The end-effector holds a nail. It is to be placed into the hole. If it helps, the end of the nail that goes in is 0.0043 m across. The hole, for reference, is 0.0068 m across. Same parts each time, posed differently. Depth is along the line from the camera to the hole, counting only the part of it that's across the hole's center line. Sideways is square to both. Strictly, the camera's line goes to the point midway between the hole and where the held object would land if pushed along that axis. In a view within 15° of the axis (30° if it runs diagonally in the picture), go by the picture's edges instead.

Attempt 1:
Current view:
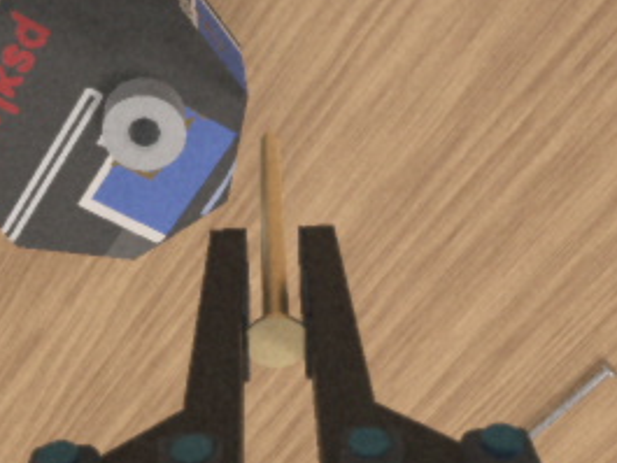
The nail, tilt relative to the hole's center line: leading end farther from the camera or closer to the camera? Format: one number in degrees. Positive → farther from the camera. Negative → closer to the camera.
2
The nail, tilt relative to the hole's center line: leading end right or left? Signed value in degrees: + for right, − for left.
4
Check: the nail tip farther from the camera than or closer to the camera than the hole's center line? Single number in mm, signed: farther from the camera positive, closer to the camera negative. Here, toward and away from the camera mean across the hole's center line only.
-0.2
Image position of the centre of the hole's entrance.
(144, 134)
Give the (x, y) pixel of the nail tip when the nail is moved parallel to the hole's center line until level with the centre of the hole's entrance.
(267, 125)
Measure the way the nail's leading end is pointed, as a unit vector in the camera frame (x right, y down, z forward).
[-0.03, -0.53, 0.85]

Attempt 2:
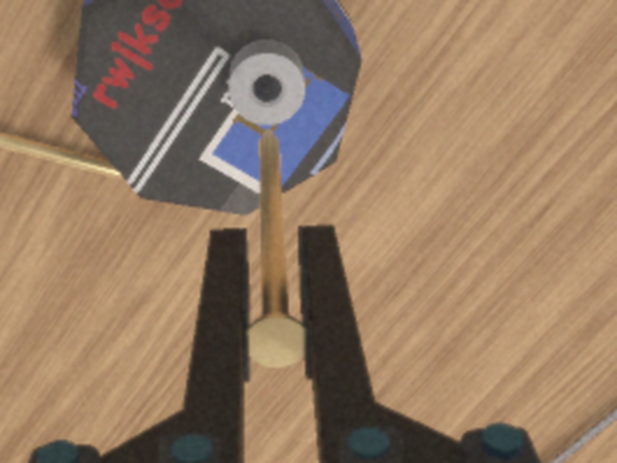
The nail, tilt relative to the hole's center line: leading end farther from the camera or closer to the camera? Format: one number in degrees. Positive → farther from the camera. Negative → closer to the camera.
0
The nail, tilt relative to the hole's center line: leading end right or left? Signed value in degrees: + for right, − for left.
0
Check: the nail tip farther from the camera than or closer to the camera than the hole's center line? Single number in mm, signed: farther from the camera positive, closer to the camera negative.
0.0
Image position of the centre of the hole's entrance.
(267, 89)
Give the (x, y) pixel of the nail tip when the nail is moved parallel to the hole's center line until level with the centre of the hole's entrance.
(267, 89)
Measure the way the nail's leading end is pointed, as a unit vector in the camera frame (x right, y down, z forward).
[-0.03, -0.53, 0.85]

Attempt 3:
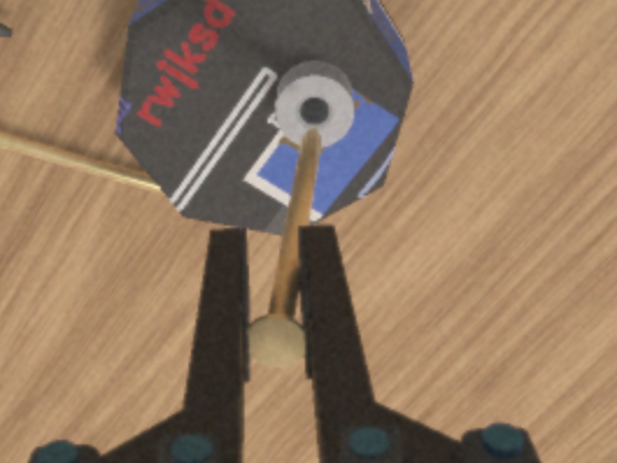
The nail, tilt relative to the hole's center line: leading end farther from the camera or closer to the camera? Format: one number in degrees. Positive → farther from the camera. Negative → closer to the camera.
0
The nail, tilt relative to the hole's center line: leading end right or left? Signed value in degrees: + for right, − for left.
4
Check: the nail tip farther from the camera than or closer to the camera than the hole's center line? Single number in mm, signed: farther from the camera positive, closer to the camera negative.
-2.9
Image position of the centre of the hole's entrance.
(314, 112)
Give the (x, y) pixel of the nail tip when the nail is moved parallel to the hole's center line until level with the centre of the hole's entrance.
(313, 100)
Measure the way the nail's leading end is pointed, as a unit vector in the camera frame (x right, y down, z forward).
[0.10, -0.54, 0.83]

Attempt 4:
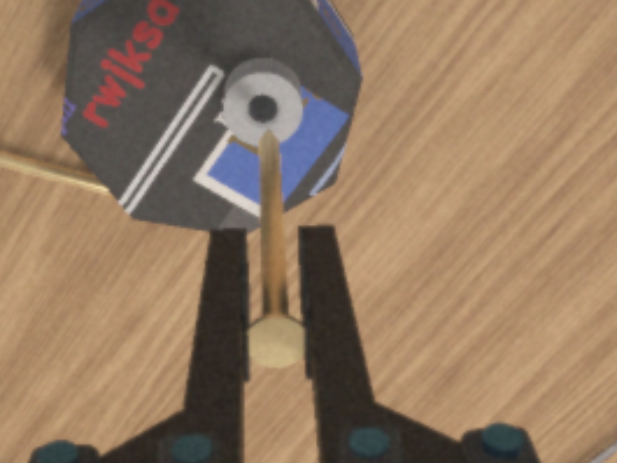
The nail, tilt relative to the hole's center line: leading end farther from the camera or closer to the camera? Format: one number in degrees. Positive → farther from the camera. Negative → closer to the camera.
0
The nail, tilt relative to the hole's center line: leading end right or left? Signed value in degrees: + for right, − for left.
-1
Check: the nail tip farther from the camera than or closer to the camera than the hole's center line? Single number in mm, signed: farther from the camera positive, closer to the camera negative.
-0.4
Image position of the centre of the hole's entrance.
(262, 110)
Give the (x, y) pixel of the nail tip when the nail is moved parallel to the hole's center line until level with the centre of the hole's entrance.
(268, 109)
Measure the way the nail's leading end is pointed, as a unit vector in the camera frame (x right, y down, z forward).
[-0.03, -0.53, 0.85]

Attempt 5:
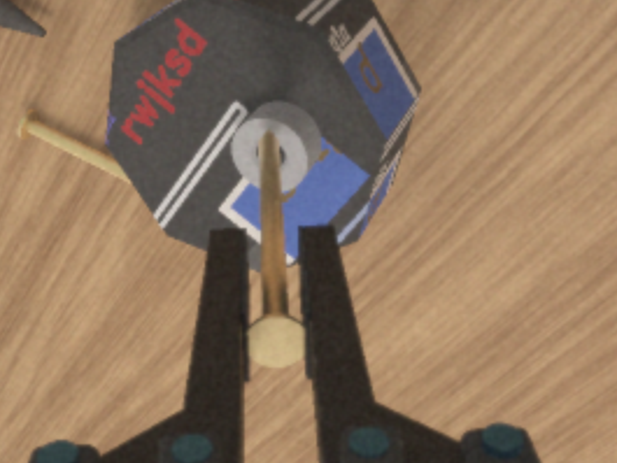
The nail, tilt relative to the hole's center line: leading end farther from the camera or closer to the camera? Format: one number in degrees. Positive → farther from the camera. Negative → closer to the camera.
15
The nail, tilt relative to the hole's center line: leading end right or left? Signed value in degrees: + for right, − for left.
-17
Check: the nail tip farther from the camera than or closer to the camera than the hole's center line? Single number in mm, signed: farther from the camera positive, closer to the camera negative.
-5.0
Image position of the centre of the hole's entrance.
(269, 155)
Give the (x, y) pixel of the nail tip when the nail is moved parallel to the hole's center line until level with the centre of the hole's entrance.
(269, 129)
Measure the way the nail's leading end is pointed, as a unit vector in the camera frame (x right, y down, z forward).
[-0.03, -0.53, 0.85]

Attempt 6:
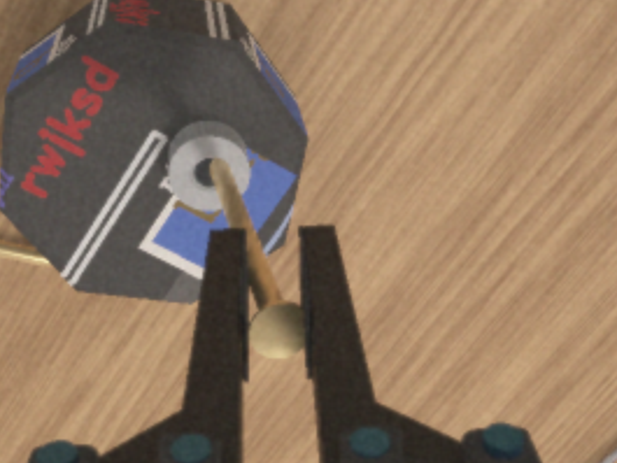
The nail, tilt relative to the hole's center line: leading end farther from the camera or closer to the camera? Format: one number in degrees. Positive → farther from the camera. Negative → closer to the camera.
3
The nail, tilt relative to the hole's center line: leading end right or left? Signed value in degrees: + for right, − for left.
-5
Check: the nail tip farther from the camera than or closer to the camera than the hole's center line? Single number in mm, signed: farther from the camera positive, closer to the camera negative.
-3.8
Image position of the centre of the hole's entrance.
(209, 174)
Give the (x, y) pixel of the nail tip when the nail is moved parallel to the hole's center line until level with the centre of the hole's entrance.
(215, 157)
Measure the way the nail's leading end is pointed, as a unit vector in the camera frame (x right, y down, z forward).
[-0.19, -0.43, 0.88]

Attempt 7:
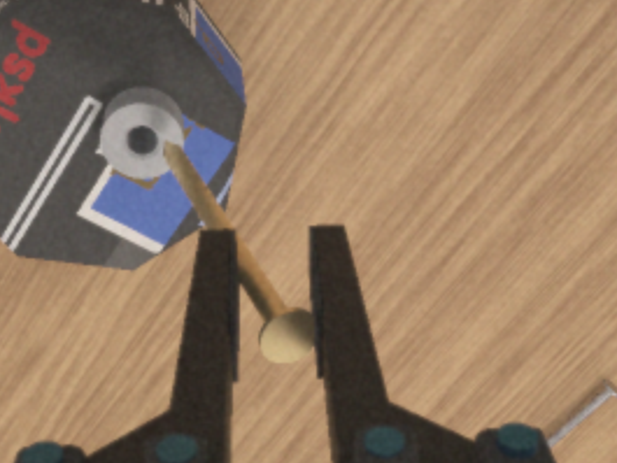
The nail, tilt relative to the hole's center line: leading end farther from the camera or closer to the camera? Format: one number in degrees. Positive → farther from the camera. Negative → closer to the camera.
3
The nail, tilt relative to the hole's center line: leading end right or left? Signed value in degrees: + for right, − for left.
-15
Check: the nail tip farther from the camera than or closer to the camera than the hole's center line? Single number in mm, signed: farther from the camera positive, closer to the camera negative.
-2.8
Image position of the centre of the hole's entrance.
(142, 142)
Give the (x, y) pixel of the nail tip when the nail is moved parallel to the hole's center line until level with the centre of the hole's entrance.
(165, 132)
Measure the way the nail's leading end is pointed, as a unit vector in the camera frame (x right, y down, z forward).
[-0.34, -0.49, 0.80]
